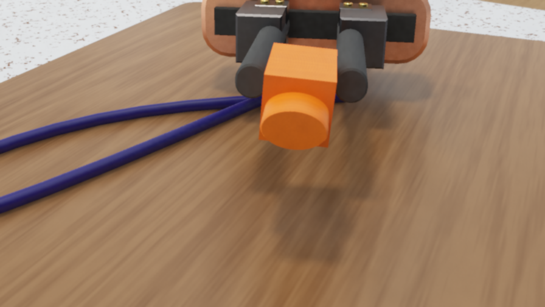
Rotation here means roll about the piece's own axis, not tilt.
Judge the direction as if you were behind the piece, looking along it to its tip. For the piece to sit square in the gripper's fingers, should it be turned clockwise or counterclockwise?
clockwise
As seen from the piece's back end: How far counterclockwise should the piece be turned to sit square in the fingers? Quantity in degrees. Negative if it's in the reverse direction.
-4
